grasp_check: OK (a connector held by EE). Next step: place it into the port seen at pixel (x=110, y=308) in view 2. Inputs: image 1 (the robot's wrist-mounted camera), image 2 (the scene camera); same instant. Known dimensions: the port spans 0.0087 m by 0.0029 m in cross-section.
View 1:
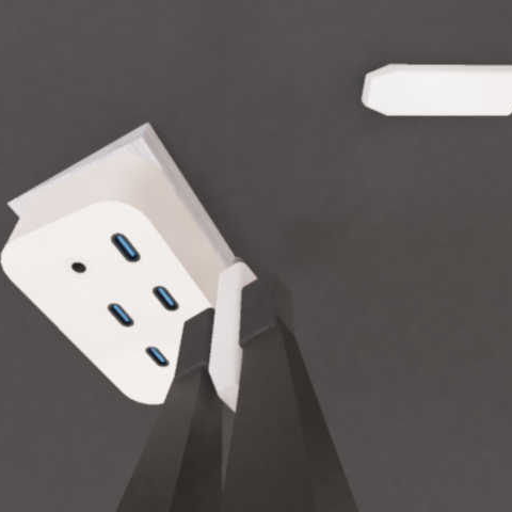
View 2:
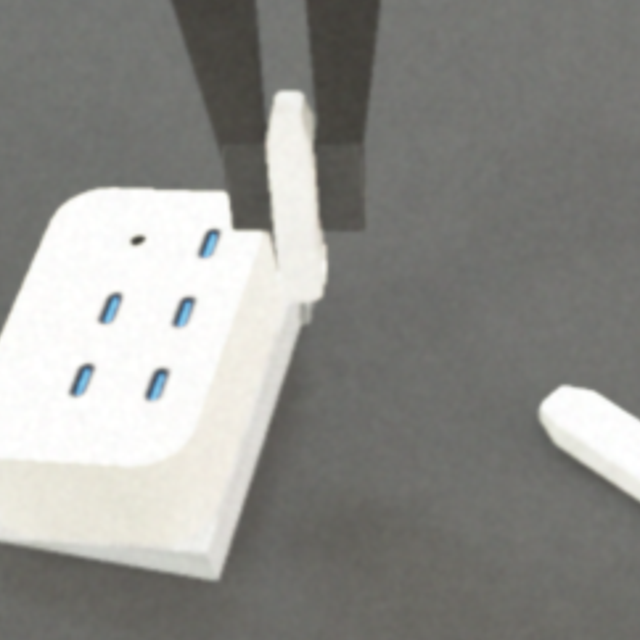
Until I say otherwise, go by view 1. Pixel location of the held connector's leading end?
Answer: (243, 268)
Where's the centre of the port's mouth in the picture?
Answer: (120, 315)
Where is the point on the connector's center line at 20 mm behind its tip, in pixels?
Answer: (241, 313)
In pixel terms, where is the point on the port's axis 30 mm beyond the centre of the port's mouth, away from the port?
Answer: (99, 399)
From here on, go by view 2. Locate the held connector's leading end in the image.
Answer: (306, 311)
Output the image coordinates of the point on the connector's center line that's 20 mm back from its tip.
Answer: (298, 229)
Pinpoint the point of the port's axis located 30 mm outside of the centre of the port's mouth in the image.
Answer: (76, 196)
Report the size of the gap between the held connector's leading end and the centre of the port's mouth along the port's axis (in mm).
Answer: 0.6 mm
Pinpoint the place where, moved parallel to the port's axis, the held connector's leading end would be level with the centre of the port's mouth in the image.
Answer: (306, 314)
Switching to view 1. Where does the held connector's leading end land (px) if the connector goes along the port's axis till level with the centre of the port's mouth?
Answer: (243, 266)
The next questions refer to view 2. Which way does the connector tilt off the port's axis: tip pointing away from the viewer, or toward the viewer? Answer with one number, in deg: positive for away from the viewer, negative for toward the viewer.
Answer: -5.1
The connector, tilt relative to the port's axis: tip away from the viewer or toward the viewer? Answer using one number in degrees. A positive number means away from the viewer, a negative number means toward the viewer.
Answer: -5.1
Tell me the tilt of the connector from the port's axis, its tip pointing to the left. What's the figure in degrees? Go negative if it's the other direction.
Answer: 6.5
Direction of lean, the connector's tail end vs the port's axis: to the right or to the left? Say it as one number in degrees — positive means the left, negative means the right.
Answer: -6.5
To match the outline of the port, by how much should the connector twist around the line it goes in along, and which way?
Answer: Clockwise, 9.4°.
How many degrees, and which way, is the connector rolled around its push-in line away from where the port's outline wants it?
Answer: 9.4° counterclockwise.
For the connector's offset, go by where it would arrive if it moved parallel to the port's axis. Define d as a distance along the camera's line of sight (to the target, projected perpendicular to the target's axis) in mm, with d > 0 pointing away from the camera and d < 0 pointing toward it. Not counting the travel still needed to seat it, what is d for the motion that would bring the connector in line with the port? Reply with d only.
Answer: 16.0
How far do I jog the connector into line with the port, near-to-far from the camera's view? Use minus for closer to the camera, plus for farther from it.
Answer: +16.0 mm
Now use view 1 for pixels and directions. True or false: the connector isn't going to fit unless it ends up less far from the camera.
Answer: False
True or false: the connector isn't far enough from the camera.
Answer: True
